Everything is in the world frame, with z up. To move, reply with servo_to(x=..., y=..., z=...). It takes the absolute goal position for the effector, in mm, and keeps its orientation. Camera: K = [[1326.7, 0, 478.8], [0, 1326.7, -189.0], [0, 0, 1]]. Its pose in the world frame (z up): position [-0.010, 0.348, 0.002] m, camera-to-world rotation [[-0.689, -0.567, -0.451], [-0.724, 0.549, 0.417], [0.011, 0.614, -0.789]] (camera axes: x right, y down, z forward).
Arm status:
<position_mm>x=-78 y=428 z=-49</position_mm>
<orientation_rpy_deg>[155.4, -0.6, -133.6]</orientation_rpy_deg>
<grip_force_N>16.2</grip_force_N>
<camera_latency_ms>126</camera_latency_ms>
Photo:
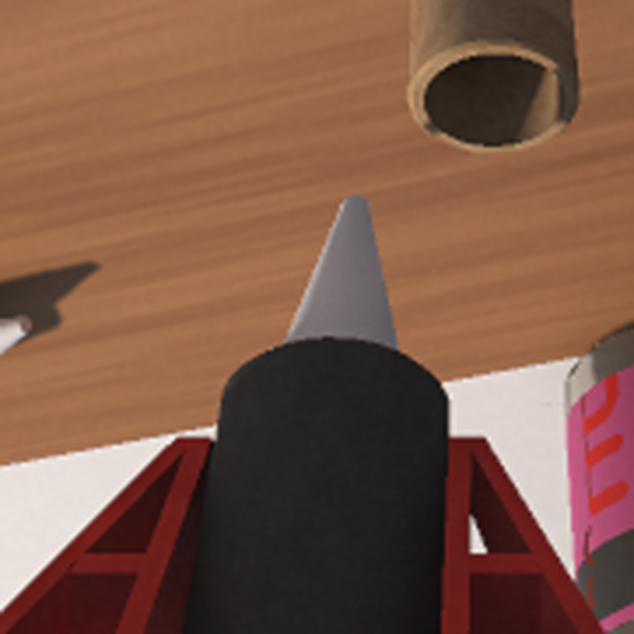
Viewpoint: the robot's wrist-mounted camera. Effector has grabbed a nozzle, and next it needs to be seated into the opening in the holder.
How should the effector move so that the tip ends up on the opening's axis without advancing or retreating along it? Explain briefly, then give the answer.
Now at x=-78 y=428 z=-49
Move by x=-5 y=-13 z=0
x: -78 - 5 = -83
y: 428 - 13 = 415
z: -49 + 0 = -49
Answer: servo_to(x=-83, y=415, z=-49)
